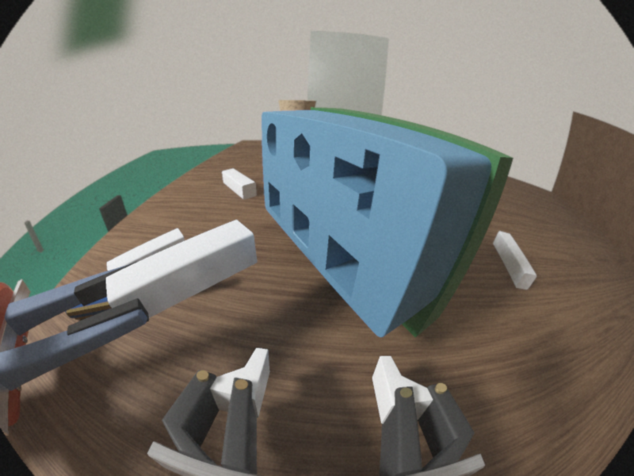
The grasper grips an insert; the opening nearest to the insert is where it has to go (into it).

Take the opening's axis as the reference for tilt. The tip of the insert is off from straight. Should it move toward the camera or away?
toward
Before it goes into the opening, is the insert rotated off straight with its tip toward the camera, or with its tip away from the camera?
It's rotated with its tip away from the camera.
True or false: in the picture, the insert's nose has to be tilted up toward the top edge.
False
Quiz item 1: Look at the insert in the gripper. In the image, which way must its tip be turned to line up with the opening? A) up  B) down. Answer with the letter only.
B
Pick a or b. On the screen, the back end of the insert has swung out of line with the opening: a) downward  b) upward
a
